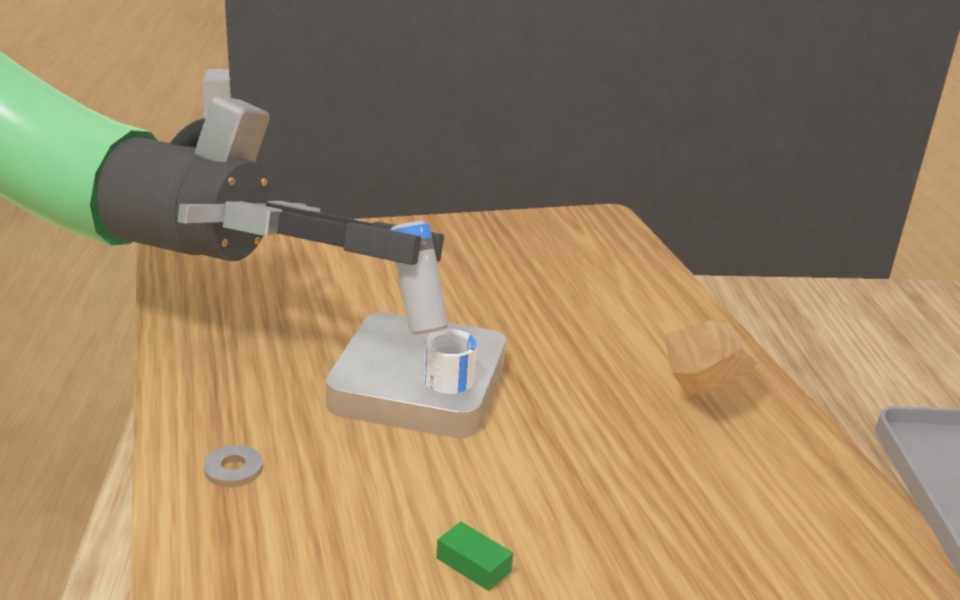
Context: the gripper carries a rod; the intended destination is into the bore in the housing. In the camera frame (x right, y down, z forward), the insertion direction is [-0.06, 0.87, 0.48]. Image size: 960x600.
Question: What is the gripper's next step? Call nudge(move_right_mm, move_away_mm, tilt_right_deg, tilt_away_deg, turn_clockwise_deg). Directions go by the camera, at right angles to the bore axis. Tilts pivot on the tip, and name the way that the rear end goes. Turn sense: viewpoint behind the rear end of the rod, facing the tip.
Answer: nudge(12.6, 13.2, 14, -28, 0)
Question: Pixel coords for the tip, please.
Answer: (429, 331)
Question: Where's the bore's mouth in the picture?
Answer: (451, 342)
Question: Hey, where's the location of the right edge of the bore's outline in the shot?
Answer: (471, 342)
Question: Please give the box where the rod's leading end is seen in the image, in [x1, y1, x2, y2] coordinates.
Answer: [413, 328, 445, 334]
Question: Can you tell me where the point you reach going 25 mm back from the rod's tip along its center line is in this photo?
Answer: (421, 289)
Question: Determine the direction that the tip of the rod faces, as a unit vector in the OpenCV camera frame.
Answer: [0.19, 0.98, 0.02]
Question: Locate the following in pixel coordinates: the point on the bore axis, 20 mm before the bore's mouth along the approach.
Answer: (452, 312)
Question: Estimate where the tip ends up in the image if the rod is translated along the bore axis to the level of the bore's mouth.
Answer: (428, 352)
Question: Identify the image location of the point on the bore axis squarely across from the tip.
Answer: (452, 321)
